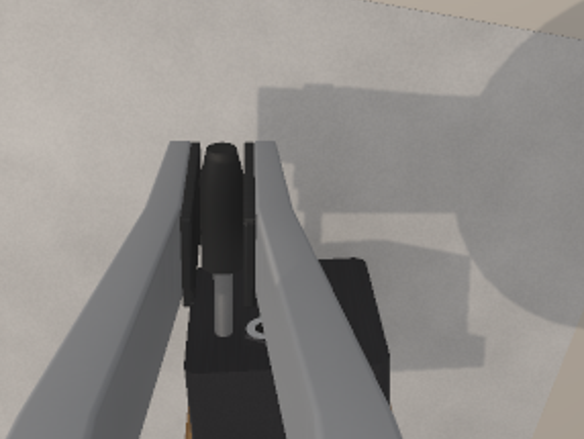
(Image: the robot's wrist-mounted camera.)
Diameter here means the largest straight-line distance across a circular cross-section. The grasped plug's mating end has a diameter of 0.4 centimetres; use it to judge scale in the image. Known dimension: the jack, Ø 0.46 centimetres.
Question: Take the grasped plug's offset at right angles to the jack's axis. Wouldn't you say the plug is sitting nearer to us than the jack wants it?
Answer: Yes
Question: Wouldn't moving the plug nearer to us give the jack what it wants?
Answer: No
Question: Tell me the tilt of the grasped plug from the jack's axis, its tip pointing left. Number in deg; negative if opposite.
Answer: 4
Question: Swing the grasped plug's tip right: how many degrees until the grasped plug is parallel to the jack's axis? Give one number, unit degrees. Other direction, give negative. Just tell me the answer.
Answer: 4
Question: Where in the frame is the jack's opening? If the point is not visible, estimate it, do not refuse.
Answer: x=265, y=327
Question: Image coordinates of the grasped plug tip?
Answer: x=223, y=333
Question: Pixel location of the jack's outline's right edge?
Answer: x=275, y=327
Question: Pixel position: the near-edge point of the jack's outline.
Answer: x=266, y=333
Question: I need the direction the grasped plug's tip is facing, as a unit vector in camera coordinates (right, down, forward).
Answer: [0.00, 0.91, 0.41]
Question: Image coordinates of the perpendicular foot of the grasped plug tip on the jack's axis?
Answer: x=265, y=326
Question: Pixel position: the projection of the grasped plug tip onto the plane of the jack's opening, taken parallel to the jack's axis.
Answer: x=223, y=334
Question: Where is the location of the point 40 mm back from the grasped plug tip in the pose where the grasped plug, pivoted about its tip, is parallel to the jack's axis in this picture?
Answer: x=209, y=168
